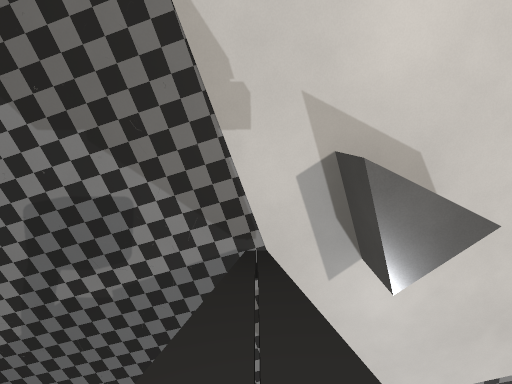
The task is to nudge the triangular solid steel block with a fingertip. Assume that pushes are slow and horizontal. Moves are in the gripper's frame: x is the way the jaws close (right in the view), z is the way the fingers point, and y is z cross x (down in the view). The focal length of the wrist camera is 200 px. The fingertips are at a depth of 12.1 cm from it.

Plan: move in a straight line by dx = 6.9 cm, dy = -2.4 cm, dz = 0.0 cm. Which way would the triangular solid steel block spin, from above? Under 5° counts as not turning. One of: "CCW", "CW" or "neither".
neither
